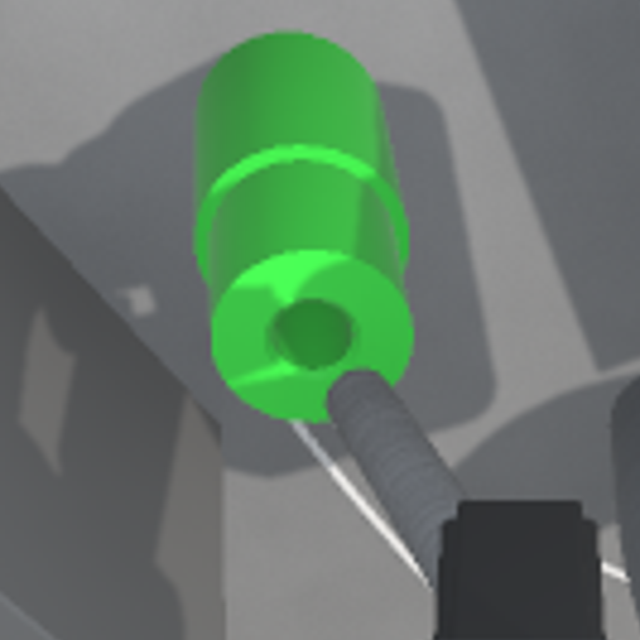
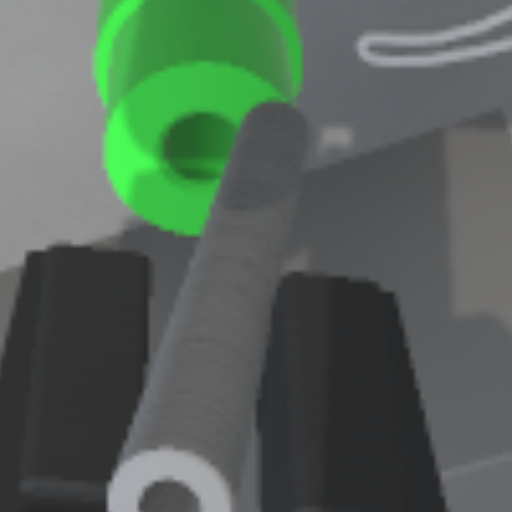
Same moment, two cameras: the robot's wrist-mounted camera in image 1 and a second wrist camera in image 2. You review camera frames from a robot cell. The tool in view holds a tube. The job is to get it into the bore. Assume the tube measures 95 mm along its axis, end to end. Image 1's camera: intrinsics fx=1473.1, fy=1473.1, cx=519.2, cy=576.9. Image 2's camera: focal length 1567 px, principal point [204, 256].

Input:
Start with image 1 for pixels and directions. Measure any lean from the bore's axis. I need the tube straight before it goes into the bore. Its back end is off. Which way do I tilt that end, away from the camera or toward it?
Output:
Away from the camera.

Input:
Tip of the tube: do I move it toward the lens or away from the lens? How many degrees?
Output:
Toward the lens, 10°

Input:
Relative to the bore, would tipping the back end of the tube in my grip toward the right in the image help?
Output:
No

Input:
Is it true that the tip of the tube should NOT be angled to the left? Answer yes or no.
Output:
yes

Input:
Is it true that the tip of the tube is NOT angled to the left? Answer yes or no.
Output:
no

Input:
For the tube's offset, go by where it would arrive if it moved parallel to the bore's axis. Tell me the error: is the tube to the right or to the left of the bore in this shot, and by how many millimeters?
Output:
To the right, 5 millimeters

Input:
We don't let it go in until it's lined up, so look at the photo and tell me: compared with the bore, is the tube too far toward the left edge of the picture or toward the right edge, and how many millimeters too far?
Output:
Toward the right edge, 5 mm

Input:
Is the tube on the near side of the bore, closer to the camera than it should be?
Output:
No

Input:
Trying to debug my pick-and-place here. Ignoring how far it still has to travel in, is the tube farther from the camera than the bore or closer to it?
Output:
Farther

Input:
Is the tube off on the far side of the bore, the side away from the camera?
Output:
Yes
